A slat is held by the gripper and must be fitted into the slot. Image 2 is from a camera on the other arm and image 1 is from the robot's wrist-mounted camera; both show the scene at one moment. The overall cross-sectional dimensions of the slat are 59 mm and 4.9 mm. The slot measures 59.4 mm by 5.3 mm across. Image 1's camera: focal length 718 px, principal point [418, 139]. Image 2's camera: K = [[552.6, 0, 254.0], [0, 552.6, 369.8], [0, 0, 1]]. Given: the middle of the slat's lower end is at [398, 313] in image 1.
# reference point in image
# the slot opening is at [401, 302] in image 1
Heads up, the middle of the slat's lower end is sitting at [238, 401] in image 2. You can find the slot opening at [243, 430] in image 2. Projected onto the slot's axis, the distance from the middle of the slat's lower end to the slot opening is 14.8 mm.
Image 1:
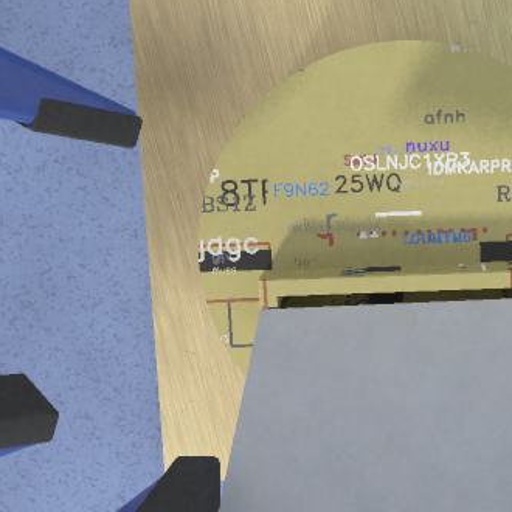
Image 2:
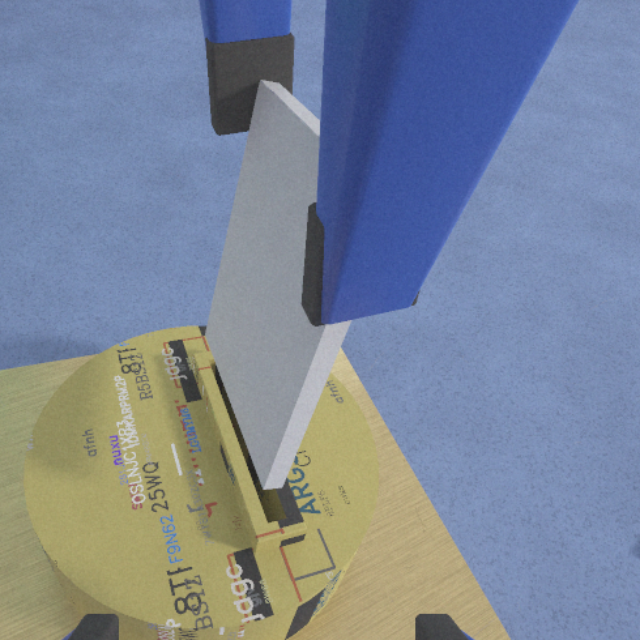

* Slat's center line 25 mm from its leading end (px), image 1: [408, 381]
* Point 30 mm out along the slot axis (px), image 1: [398, 352]
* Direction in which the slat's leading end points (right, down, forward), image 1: [-0.11, -0.28, 0.96]
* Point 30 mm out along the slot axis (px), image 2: [251, 361]
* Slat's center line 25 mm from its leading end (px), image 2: [259, 328]
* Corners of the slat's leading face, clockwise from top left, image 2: [204, 335], [220, 335], [282, 488], [263, 490]
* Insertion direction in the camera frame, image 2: [-0.08, 0.66, 0.74]
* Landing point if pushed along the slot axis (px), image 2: [235, 433]
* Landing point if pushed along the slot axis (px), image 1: [399, 292]
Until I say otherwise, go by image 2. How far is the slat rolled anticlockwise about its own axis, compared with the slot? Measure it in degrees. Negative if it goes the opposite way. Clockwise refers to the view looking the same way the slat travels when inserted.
-2
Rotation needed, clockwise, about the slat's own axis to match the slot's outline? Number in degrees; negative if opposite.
-2
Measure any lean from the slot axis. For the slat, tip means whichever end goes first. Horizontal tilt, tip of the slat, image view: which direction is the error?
Left
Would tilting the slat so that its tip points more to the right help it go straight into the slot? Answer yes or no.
yes
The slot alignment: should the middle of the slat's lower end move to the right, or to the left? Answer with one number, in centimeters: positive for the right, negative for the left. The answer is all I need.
+0.23
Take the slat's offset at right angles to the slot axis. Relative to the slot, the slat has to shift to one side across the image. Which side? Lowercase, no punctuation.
right
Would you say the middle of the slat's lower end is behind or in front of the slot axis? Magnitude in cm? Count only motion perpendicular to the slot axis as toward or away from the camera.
0.13 cm in front
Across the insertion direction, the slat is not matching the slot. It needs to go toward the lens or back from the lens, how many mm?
Back from the lens, 1.3 mm.
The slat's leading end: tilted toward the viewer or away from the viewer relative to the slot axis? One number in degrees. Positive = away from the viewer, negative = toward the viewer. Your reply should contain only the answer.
-9
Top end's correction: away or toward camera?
toward
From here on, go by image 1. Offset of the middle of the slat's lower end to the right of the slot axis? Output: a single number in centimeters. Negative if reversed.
-0.06
